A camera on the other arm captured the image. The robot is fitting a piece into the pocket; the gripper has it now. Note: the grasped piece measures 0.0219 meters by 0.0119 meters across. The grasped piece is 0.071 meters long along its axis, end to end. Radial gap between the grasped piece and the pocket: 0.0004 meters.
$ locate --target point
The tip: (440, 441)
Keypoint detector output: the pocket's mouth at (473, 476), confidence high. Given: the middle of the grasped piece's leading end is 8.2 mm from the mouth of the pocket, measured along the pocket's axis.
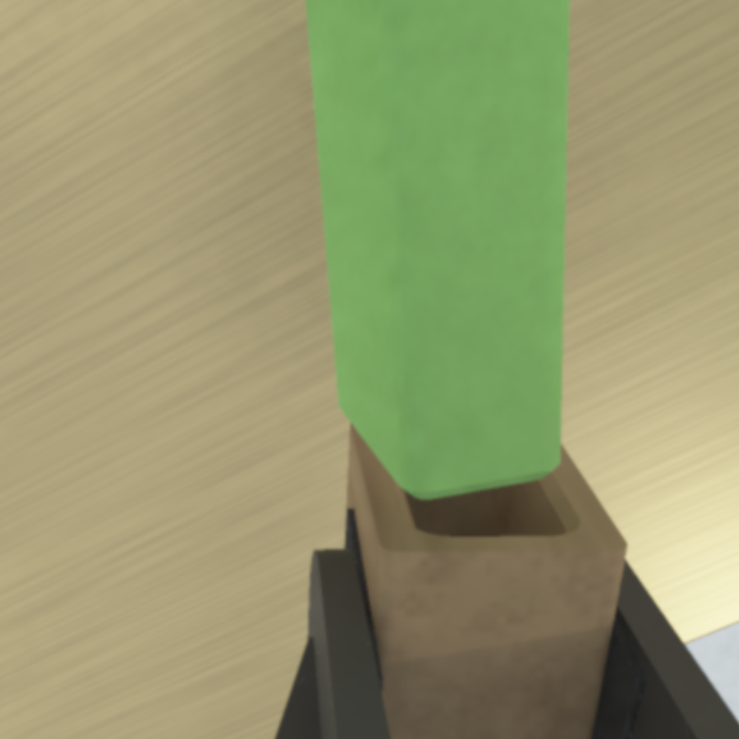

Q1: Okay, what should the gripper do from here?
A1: Tilt the piece's rear end 6.7° right, pivoting on its tip. Twist it 9.3° clockwise, as seen from its rear end. Move the piece 3.0 mm right and 13.0 mm away from the camera. Then push it straight in.
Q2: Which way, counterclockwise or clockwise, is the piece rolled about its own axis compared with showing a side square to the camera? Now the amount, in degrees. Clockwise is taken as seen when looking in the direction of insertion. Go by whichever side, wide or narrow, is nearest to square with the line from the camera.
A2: Counterclockwise, 17.4°
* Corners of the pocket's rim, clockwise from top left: (388, 430), (516, 430), (574, 530), (420, 531)
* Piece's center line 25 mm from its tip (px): (428, 96)
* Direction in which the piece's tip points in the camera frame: [0.11, 0.86, 0.49]
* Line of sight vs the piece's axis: 68.2°
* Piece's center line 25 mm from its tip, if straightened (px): (471, 94)
